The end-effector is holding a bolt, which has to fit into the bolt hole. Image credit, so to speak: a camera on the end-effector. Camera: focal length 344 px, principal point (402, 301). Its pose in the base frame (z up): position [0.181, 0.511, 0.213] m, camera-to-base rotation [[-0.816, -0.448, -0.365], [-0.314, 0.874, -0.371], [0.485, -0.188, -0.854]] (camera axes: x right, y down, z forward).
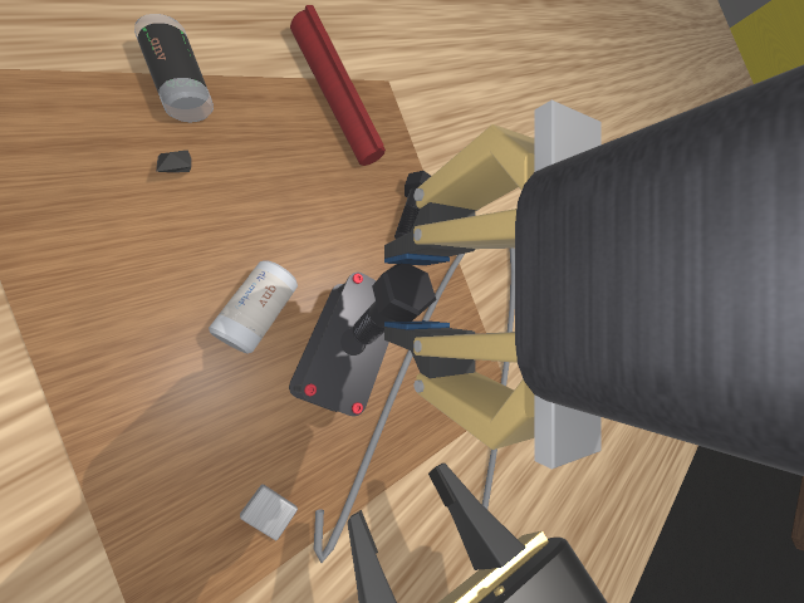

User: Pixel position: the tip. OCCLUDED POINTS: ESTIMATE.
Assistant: (364, 332)

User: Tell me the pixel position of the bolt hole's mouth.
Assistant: (353, 341)

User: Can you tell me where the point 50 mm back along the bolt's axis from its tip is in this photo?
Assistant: (401, 295)

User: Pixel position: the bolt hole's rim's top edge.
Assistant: (350, 328)

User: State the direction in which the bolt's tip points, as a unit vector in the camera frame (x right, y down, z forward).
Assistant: [-0.45, 0.43, 0.79]

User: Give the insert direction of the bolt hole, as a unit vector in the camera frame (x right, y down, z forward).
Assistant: [-0.49, 0.19, 0.85]

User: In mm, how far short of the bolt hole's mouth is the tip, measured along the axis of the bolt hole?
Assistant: 13.2 mm

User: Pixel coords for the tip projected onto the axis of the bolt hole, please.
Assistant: (361, 339)

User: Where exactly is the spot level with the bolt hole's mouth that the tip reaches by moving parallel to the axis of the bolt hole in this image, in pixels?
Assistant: (356, 334)

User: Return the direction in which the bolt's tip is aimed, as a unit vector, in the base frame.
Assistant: [-0.12, 0.22, -0.97]

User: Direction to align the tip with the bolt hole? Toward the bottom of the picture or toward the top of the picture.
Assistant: Down

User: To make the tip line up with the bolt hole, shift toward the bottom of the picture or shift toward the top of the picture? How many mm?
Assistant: Down, 3.8 mm

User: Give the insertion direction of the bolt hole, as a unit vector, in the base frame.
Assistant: [0.00, 0.00, -1.00]

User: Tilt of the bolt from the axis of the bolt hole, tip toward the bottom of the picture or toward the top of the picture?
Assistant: Down

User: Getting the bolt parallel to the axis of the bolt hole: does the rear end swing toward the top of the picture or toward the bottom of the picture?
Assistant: Down
